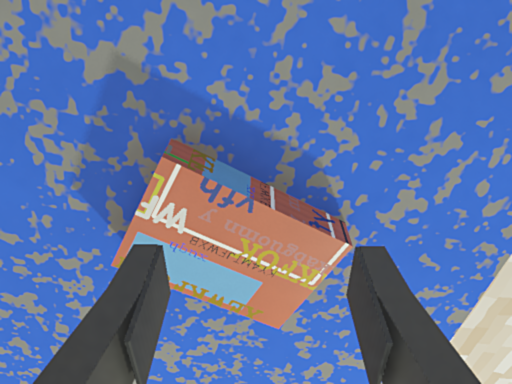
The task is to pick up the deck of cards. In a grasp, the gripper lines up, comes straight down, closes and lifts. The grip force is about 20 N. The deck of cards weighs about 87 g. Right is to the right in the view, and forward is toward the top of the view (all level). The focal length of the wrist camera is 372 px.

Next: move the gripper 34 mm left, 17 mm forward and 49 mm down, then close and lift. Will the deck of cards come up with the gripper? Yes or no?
No

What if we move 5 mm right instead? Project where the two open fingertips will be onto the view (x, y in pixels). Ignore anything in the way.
[182, 269] and [365, 271]
